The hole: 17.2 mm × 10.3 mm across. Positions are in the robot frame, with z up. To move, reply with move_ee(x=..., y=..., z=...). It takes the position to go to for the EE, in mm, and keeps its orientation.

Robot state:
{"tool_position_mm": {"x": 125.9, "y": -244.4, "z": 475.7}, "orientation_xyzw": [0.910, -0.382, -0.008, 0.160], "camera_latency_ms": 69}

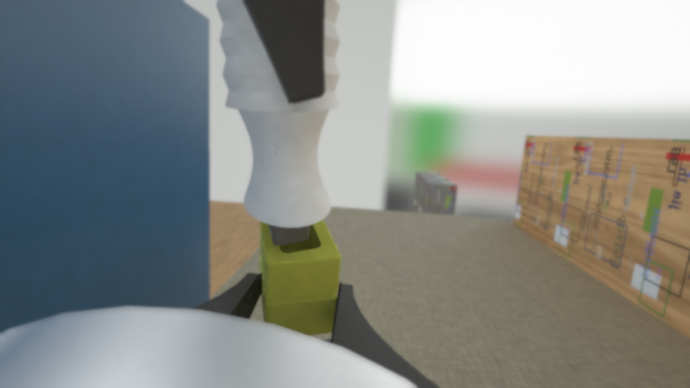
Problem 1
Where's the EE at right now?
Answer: {"x": 125.9, "y": -244.4, "z": 475.7}
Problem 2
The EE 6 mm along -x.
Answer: move_ee(x=119.9, y=-244.4, z=475.7)
